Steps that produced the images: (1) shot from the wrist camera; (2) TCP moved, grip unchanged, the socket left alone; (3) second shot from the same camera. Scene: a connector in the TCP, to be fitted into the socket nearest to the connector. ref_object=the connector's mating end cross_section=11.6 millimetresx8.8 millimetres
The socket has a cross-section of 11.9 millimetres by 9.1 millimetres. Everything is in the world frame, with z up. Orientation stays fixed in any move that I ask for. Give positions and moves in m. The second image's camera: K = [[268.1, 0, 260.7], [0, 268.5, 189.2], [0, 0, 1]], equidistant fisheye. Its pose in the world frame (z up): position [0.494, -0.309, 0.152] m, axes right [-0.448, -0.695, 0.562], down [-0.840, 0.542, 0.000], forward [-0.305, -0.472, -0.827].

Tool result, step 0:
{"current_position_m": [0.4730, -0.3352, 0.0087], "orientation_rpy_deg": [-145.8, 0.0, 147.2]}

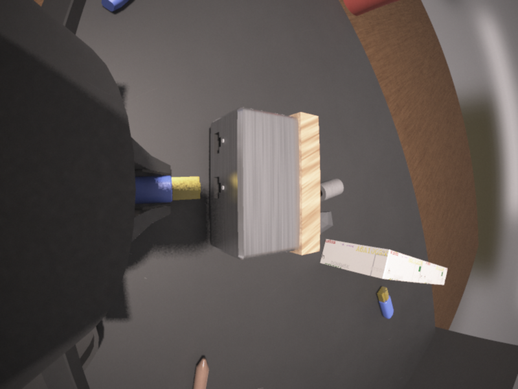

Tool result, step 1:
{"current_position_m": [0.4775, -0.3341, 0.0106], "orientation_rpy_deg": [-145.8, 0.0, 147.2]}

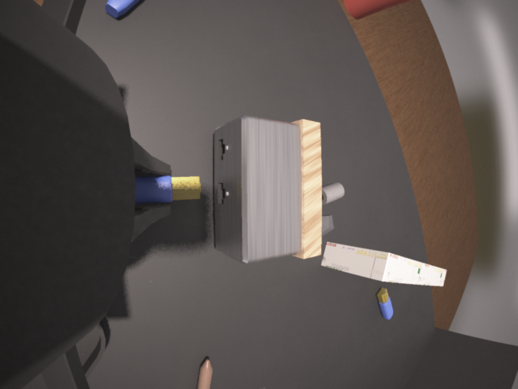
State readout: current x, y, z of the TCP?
[0.4775, -0.3341, 0.0106]
